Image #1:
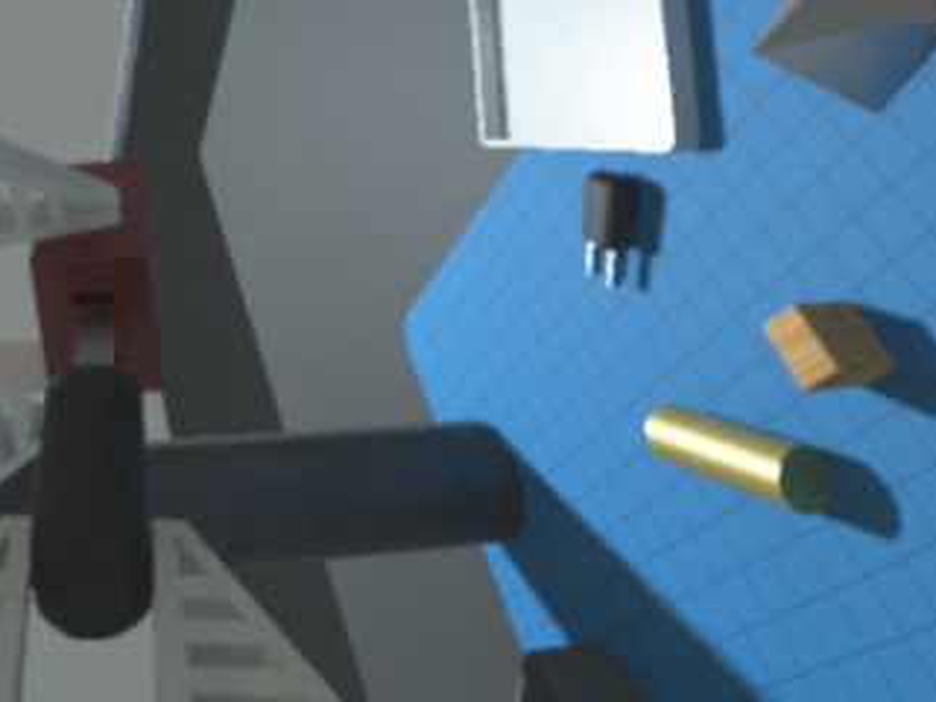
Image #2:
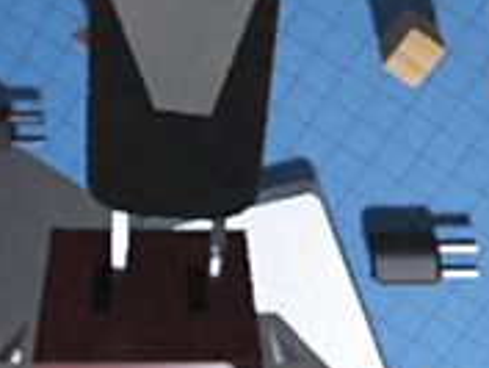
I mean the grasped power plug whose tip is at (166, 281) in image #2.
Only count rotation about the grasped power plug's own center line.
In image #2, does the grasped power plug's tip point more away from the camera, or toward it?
Away
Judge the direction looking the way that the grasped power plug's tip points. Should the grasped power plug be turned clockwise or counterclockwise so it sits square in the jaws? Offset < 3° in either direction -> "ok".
Clockwise
